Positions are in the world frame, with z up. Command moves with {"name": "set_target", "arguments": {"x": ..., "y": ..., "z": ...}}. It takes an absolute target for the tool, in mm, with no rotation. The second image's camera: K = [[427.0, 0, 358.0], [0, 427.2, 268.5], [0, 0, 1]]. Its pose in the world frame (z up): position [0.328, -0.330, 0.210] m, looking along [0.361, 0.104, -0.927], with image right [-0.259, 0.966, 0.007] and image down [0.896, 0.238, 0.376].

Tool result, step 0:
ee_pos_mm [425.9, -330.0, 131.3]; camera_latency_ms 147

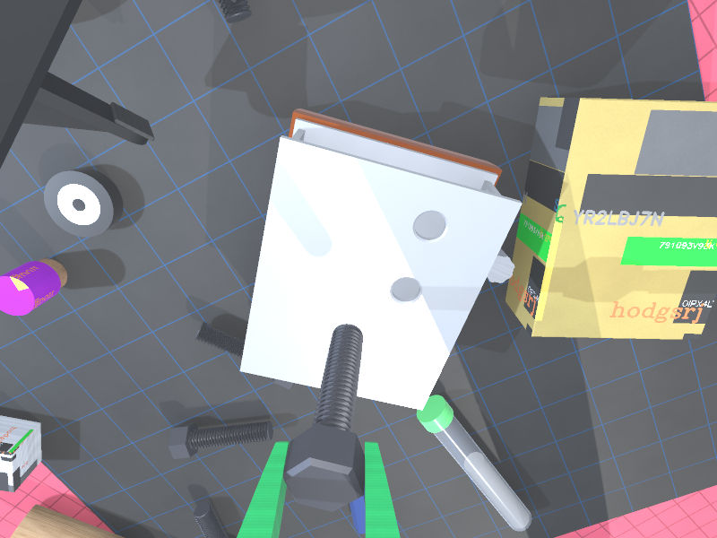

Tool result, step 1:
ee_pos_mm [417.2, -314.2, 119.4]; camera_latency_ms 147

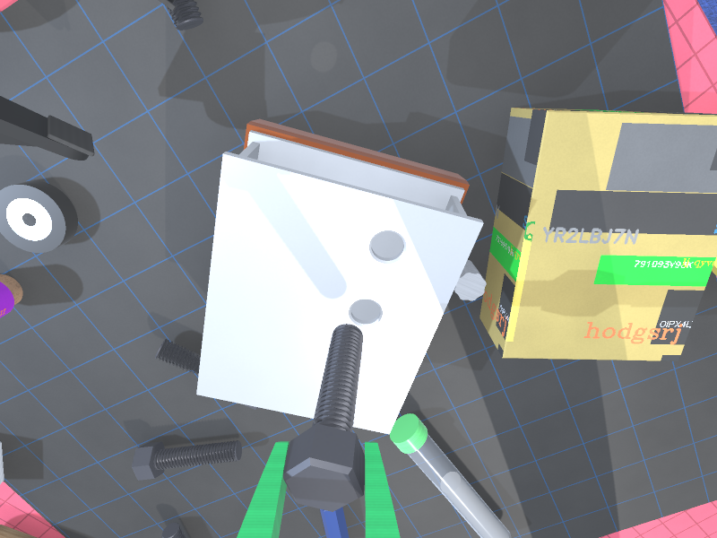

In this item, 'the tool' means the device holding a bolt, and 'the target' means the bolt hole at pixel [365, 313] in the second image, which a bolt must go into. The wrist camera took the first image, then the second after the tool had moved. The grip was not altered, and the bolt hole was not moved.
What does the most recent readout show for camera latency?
147 ms
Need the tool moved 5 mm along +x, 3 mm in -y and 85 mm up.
{"name": "set_target", "arguments": {"x": 422.2, "y": -317.2, "z": 204.4}}
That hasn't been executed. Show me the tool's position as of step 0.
[425.9, -330.0, 131.3]
